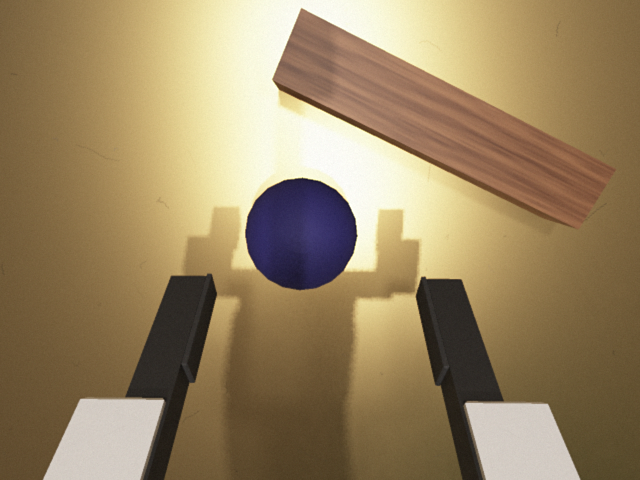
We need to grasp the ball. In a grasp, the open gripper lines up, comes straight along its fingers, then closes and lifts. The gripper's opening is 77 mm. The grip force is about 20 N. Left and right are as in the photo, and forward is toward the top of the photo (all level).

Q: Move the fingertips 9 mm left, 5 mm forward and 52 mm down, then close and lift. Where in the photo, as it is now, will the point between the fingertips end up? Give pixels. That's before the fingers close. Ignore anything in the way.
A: [298, 240]

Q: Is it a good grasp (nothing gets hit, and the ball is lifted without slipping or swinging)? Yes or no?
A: Yes

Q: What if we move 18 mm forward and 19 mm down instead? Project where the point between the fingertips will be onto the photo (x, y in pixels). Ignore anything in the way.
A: [316, 228]

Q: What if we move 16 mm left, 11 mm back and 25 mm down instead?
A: [280, 289]

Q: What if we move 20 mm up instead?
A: [316, 305]

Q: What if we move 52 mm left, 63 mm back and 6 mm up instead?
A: [186, 439]
